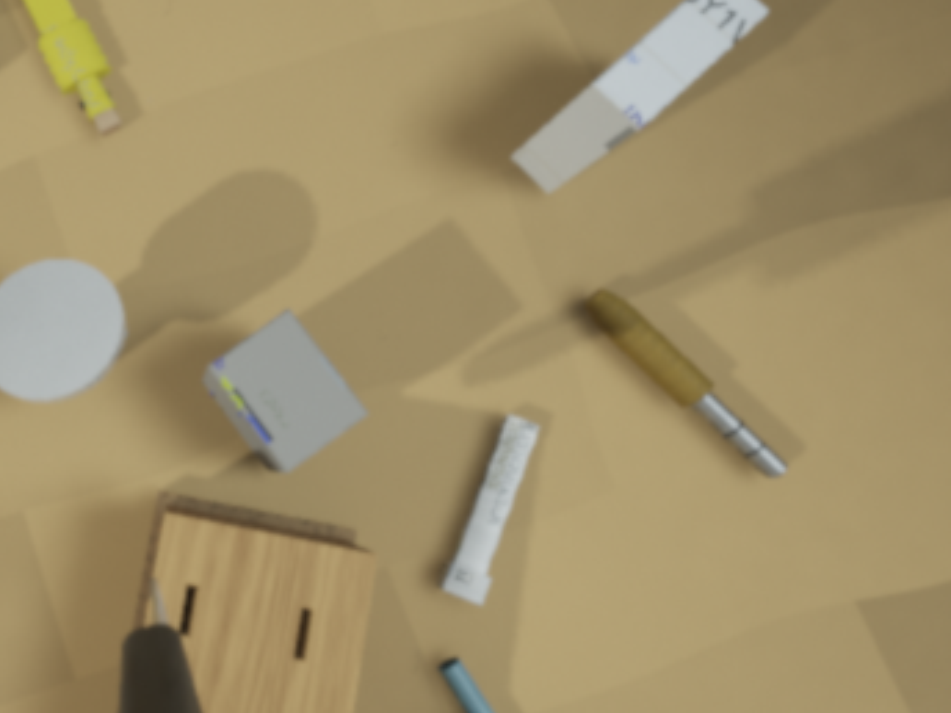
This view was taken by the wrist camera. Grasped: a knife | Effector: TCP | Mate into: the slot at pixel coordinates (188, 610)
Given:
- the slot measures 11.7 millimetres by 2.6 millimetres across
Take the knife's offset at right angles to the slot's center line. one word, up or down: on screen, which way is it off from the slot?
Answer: up
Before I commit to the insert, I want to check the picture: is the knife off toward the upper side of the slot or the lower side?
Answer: It's off toward the upper side in the picture.
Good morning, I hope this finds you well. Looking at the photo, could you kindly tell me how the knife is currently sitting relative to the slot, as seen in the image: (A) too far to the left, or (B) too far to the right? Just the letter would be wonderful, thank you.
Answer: A
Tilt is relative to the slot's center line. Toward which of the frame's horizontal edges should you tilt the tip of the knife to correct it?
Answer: Toward the bottom edge
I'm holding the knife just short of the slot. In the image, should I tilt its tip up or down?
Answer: Down
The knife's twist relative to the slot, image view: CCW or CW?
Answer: CCW
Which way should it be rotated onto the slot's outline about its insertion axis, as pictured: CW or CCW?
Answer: CW
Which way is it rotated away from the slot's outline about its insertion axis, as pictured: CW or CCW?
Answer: CCW
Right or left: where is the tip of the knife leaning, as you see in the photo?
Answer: left
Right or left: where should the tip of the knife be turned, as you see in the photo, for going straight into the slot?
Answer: right
